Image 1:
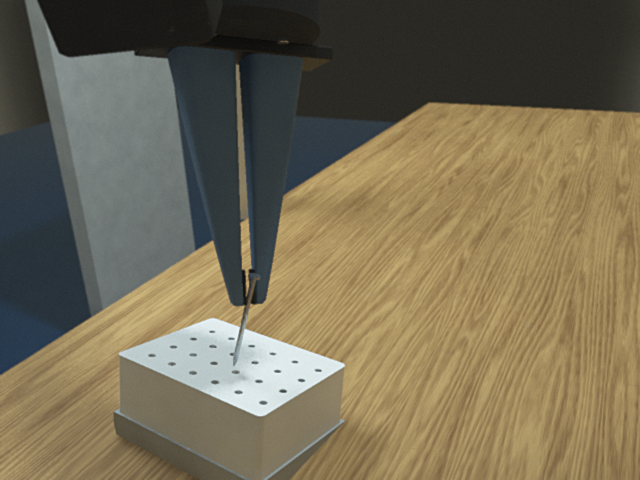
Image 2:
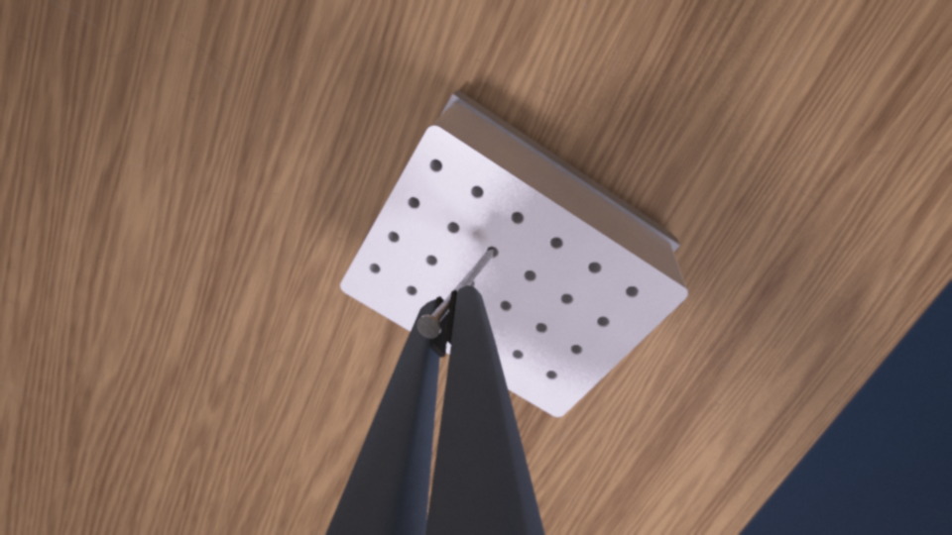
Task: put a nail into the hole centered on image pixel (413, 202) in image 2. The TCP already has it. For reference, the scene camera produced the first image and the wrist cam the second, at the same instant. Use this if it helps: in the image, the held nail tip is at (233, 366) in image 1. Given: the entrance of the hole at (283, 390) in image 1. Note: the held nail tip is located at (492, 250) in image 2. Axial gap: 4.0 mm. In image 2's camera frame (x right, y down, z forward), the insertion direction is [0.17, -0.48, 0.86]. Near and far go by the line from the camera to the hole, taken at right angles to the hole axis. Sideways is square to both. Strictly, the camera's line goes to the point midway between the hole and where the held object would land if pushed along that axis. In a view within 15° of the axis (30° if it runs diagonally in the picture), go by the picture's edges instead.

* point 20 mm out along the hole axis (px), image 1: (285, 350)
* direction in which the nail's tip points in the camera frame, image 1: [-0.24, 0.92, 0.31]
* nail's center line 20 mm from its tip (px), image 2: (470, 276)
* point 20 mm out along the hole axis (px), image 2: (394, 230)
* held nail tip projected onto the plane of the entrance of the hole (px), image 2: (494, 244)
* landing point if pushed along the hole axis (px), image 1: (233, 374)

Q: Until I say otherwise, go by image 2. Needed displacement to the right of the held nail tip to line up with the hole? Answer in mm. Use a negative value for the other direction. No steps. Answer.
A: -28.2

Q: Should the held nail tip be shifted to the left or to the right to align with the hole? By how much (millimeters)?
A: left, 28.2 mm

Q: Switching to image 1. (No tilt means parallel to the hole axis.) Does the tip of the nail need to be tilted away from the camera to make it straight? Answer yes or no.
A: no

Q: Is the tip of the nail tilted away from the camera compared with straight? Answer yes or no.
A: yes
